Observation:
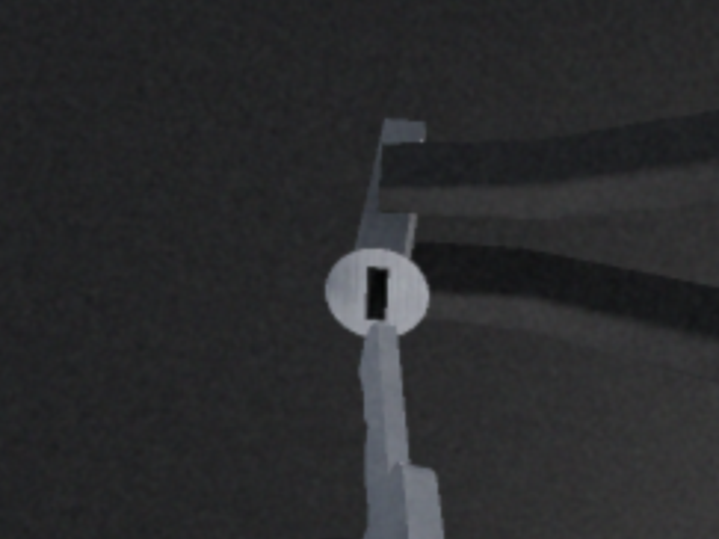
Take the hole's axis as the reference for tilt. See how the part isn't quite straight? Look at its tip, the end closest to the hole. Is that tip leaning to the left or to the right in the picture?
Left

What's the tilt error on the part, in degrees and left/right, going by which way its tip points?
8° left

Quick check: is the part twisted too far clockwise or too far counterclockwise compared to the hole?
clockwise

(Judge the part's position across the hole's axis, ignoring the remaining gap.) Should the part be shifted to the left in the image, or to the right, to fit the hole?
It should be shifted to the left.

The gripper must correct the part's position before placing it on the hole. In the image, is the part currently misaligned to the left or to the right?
To the right

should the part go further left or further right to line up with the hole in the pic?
further left
